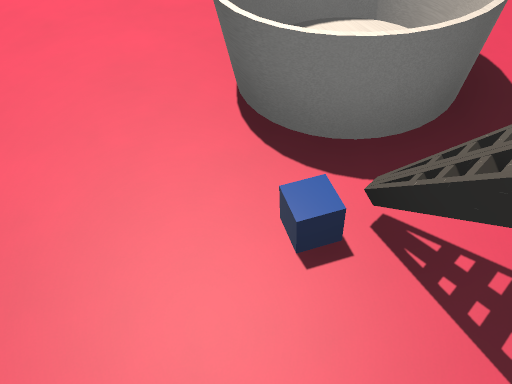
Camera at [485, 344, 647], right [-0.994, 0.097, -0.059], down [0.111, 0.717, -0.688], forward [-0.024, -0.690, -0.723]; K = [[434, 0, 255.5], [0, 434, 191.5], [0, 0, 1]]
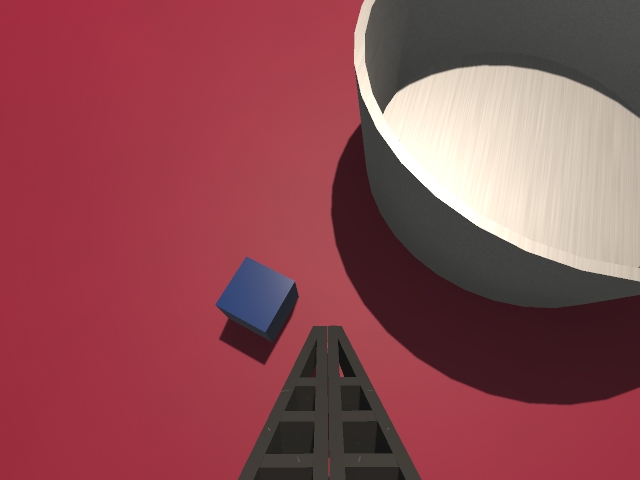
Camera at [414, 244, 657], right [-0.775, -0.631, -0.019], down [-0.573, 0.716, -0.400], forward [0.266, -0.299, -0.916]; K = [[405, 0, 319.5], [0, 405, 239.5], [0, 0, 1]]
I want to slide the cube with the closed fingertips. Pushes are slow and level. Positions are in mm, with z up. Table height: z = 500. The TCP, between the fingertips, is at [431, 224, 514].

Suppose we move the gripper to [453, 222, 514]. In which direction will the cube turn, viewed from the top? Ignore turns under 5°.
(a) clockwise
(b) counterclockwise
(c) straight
b

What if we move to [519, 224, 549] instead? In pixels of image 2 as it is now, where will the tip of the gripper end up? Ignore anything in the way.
[118, 146]
